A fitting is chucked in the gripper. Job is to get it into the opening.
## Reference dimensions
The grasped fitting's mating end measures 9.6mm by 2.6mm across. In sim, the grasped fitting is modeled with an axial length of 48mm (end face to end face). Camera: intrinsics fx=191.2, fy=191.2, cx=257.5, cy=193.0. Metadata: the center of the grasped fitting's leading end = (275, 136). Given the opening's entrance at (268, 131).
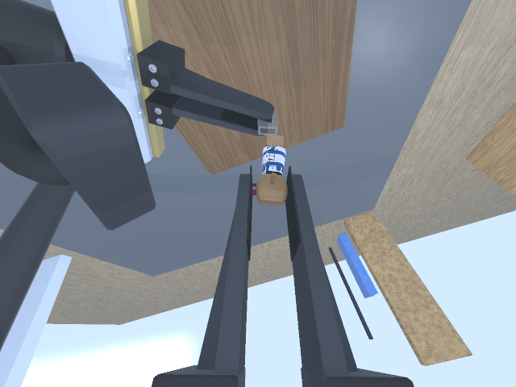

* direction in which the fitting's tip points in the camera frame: [0.10, -0.80, 0.59]
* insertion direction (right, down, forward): [-0.02, -0.78, 0.63]
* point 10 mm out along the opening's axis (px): (268, 139)
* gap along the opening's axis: 20.7 mm
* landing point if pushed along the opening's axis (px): (272, 118)
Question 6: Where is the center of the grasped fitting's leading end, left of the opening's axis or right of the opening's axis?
right
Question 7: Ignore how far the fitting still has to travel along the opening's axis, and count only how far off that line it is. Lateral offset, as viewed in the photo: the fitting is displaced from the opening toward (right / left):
Right
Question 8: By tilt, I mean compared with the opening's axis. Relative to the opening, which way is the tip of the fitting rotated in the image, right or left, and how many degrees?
Right, 7 degrees
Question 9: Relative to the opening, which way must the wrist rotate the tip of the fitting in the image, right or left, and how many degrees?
Left, 7 degrees
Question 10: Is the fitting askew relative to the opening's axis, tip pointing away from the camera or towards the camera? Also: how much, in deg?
towards, 1°
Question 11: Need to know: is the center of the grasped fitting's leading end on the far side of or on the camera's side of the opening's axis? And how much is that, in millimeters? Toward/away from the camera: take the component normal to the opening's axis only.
camera's side, 9.1 mm
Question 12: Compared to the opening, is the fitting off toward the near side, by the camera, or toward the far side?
Toward the near side, 9.1 mm.
